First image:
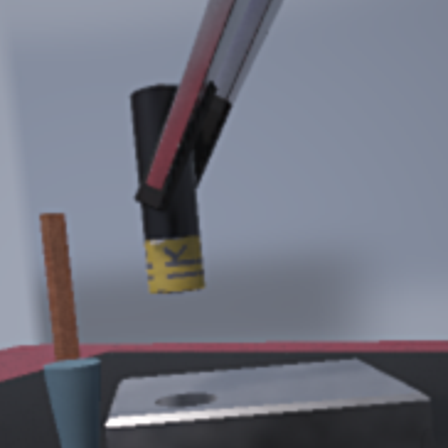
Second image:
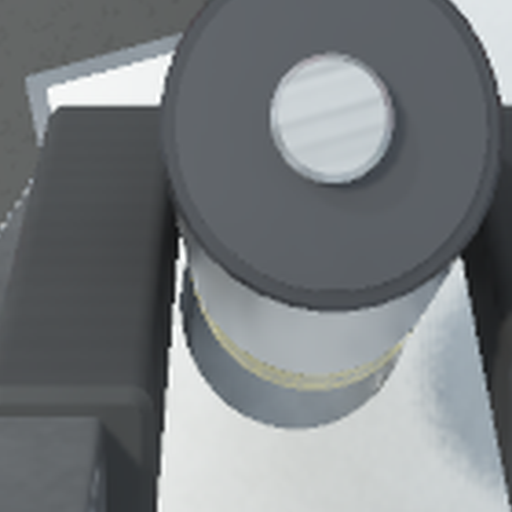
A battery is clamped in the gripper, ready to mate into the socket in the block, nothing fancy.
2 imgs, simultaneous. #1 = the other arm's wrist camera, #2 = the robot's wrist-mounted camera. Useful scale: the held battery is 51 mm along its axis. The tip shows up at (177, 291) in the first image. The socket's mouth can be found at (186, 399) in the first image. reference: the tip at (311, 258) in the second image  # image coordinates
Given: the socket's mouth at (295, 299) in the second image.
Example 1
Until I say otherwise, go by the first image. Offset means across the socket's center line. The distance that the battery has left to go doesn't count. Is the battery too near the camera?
No
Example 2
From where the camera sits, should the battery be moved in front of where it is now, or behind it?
in front
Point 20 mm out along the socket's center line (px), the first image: (179, 323)
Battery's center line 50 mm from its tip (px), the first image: (158, 91)
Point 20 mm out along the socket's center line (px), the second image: (298, 270)
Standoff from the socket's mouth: 28 mm
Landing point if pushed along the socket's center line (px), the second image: (304, 301)
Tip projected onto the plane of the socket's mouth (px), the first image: (187, 399)
